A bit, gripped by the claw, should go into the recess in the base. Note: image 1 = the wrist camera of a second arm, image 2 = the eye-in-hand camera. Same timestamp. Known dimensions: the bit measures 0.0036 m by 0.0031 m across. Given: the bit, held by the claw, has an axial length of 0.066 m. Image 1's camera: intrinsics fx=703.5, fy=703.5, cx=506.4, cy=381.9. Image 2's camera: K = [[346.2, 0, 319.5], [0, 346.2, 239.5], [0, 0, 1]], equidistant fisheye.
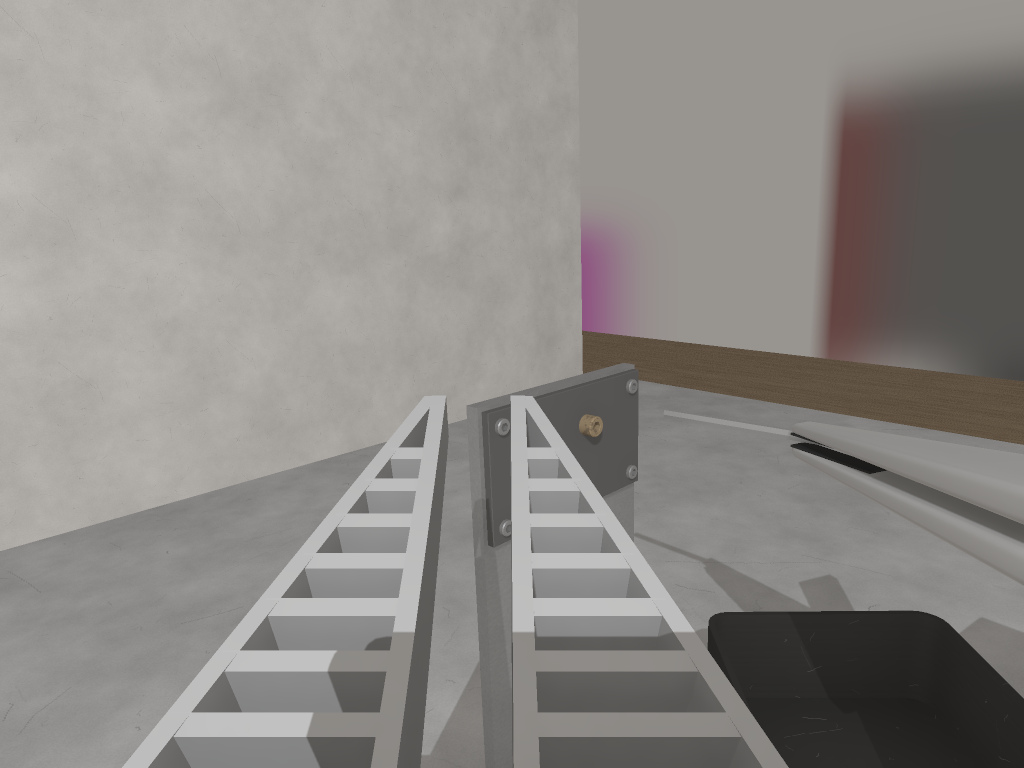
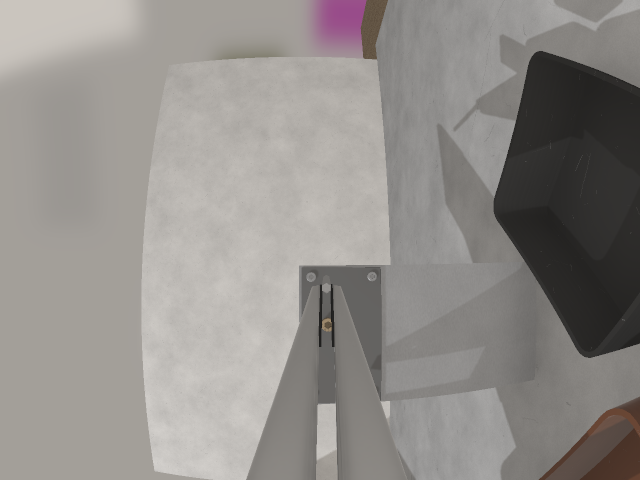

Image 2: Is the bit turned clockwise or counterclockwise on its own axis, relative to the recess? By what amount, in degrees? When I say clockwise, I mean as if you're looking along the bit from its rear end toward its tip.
Hard to tell from this view: probably between 14° clockwise and 22° counterclockwise. A closer look or another angle would help.
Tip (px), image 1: [665, 413]
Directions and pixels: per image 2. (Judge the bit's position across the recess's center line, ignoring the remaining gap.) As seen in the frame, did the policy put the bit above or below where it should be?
Above
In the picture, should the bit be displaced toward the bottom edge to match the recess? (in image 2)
Yes
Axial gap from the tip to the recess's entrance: 11.8 mm
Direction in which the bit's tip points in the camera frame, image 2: [0.02, 0.06, 1.00]
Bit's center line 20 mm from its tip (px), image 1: [710, 421]
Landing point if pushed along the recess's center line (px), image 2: [325, 279]
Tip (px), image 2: [326, 278]
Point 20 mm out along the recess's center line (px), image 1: [642, 437]
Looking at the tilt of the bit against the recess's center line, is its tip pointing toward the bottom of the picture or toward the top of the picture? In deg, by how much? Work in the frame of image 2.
6° up
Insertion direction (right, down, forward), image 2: [-0.04, 0.15, 0.99]
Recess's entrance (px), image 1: [597, 427]
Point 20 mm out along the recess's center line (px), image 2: [330, 328]
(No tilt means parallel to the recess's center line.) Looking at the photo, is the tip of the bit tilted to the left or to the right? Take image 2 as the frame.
To the right.
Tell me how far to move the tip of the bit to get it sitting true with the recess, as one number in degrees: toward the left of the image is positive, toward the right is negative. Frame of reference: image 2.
3°
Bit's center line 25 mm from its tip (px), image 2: [326, 280]
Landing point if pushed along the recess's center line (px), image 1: [639, 408]
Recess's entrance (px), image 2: [328, 324]
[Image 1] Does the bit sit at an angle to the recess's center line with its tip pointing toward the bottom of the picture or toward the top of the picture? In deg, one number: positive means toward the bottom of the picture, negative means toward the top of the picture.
1
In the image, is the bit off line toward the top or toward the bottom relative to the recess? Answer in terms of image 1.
Toward the top
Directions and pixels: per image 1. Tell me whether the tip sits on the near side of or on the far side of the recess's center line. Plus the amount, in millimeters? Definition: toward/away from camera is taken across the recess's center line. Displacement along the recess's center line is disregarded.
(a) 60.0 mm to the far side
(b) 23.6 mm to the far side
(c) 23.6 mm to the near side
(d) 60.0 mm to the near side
b
